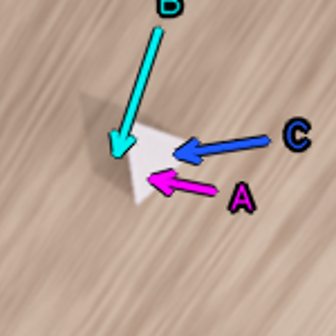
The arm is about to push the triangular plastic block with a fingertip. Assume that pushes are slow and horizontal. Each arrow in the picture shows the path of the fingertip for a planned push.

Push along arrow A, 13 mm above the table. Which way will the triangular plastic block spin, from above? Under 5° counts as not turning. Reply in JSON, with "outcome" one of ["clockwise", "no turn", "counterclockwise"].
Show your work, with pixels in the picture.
The push goes from [213, 191] to [153, 179].
In the picture, it goes mostly left.
The center of mass is at [152, 157].
The push's line passes below the center of mass.
Pushing left, below the center of mass, turns it clockwise.
Answer: {"outcome": "clockwise"}
